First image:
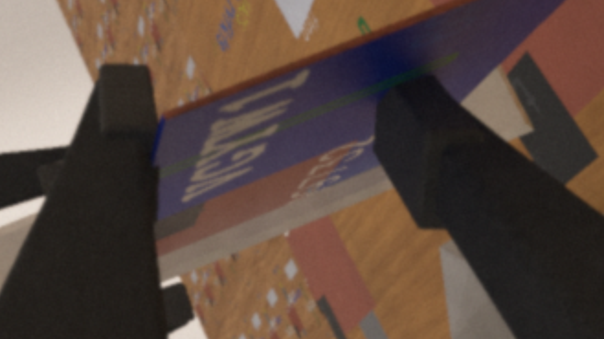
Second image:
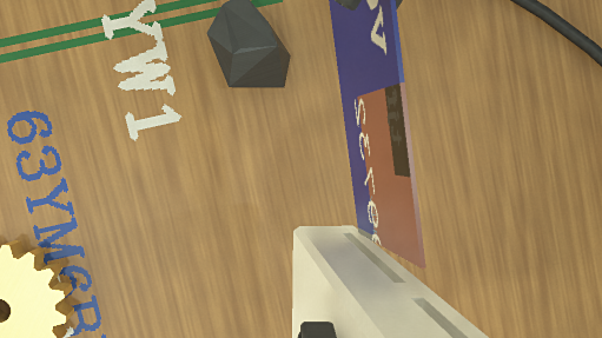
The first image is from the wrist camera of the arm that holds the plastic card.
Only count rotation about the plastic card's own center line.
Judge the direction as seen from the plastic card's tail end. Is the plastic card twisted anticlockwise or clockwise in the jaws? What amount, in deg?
22 degrees anticlockwise
